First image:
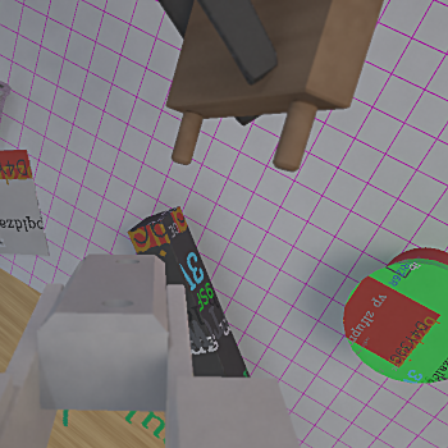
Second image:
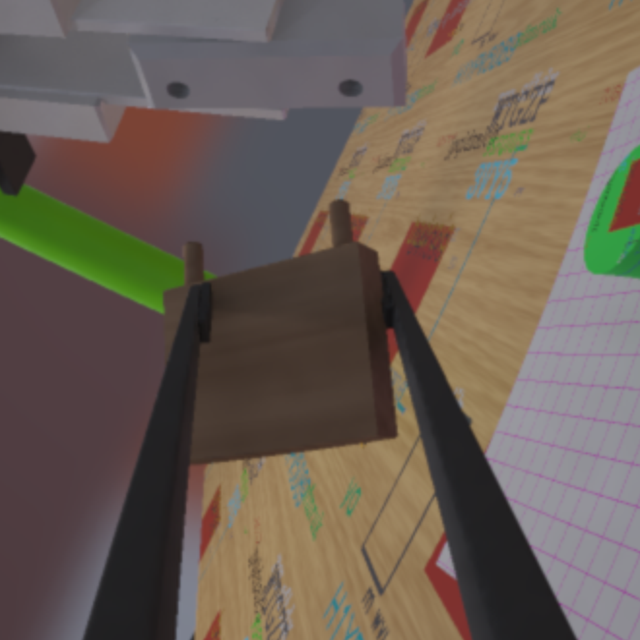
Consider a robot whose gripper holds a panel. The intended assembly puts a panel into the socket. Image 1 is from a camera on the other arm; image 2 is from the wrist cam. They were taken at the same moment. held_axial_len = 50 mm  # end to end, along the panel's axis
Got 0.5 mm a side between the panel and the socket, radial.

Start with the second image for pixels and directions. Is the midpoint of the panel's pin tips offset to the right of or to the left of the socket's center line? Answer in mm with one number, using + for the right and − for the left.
4.4
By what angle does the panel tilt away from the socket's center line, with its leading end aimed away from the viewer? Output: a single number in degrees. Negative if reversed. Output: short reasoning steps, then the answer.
If it were straight, the panel would be seen about 56° from end-on
It's seen about 70° from end-on
Its back end leans 70 - 56 = 14° away from the viewer, so its leading end points toward the viewer
Final answer: -14
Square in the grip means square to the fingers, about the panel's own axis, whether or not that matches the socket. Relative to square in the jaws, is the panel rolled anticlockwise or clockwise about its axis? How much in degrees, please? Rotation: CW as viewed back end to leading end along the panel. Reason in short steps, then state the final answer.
Across its leading end, its midline runs from (185, 245) to (347, 199)
Square in the fingers, that would run from (165, 230) to (359, 216)
So it's rolled about 31° anticlockwise
Final answer: 31 degrees anticlockwise
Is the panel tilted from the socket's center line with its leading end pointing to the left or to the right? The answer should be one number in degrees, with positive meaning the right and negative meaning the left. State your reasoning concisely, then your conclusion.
Leading end at (262, 224)
50 mm back along its center line: (278, 452)
If it were straight, that would be at (232, 437)
The difference has a component of 50.2 px to the right
At about 5.1 px/mm, that's 50.2 / 5.1 = 9.8 mm
Its back end leans asin(9.8 / 50) = 11° that way, so its leading end points to the left
Final answer: -11
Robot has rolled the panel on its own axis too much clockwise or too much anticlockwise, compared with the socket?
anticlockwise
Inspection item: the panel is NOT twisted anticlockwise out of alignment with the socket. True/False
False
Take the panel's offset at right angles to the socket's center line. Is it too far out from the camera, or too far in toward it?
Too far out from the camera, 18.8 mm.
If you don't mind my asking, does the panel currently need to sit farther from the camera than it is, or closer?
closer
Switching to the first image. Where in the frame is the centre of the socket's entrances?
(123, 279)
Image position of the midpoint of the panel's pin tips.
(225, 165)
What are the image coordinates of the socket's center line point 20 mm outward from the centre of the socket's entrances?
(123, 177)
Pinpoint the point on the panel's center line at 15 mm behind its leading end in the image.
(248, 86)
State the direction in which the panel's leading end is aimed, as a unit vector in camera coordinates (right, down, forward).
[-0.27, 0.95, 0.15]
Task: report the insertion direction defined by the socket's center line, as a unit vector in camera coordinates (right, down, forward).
[0.00, 0.96, 0.28]
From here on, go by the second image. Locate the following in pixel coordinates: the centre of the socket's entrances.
(262, 89)
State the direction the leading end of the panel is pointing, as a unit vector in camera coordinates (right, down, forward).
[-0.08, -0.88, 0.46]
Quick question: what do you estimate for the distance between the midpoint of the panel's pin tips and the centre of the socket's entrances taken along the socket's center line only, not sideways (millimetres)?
22.3
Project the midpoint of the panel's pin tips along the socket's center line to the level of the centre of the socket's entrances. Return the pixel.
(274, 145)
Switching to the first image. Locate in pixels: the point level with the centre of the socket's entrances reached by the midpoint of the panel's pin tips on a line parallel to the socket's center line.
(220, 281)
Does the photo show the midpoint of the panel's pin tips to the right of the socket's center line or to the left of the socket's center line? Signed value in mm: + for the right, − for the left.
19.3
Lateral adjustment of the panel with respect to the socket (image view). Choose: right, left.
Left
